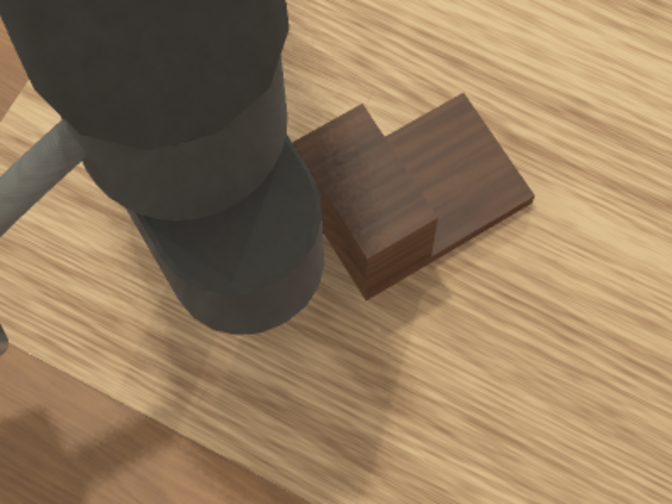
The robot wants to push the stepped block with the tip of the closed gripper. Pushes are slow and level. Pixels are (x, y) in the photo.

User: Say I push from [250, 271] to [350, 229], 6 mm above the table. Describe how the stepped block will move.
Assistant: It slides along with almost no turn.
